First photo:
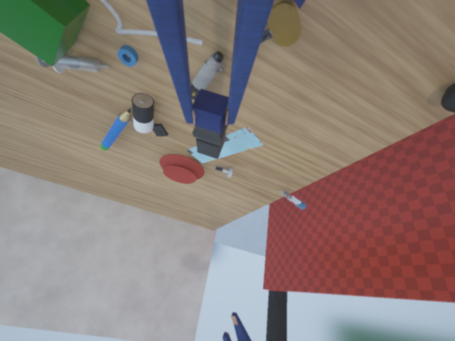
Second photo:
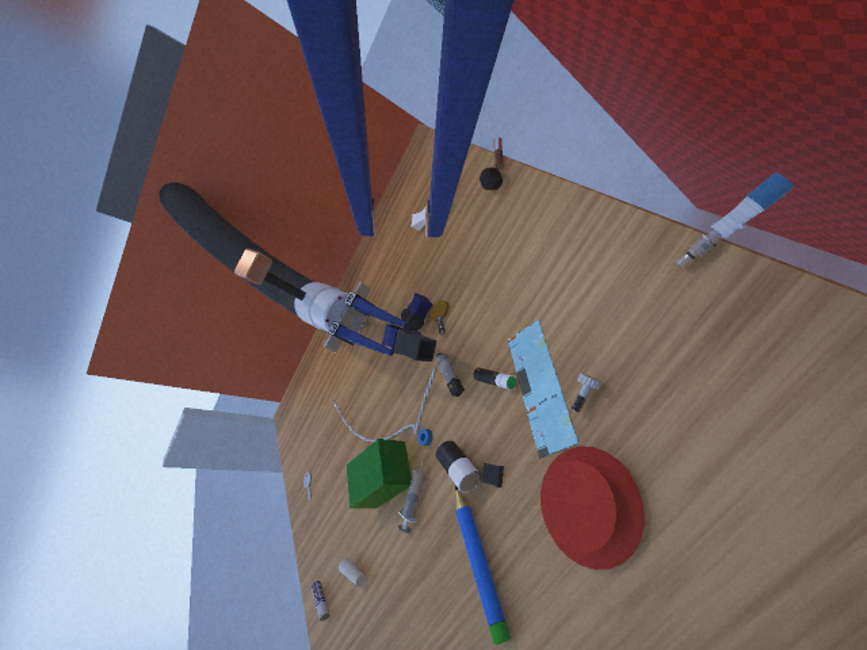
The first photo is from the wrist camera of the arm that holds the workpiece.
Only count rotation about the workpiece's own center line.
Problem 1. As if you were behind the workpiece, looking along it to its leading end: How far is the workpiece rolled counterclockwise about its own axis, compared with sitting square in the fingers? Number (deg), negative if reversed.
-20
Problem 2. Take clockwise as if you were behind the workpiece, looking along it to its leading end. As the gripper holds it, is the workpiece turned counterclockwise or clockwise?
clockwise
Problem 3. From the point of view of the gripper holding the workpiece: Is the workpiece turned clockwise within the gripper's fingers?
yes
